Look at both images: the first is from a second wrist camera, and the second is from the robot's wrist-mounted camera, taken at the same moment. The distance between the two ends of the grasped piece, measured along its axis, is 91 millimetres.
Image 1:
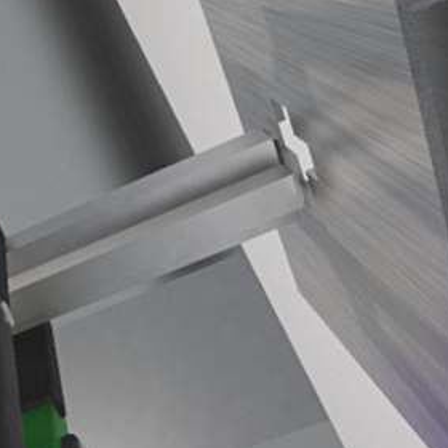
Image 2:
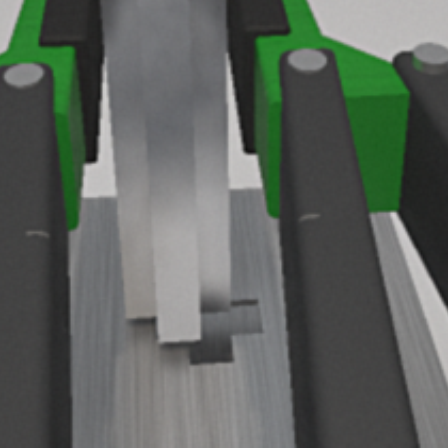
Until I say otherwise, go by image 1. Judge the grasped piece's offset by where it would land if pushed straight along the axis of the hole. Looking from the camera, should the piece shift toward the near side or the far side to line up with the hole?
Near side
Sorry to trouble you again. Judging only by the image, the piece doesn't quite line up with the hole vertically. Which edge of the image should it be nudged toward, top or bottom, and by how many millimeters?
Top, 4.2 mm
